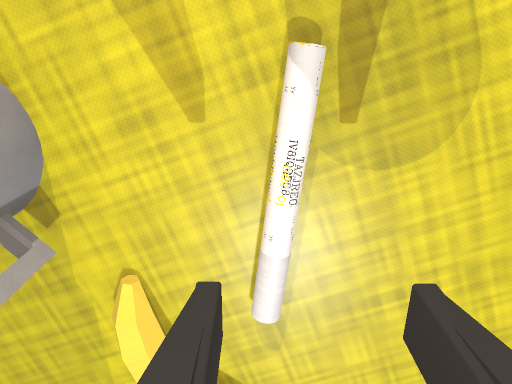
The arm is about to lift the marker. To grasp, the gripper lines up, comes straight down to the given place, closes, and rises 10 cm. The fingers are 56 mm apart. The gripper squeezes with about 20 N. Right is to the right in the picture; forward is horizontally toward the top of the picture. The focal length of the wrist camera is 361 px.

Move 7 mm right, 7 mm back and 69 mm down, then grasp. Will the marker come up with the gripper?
No.

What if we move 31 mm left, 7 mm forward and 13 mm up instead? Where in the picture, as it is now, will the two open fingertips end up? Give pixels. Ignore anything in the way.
[98, 319] and [311, 321]

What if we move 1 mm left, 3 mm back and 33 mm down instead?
[228, 263] and [371, 264]
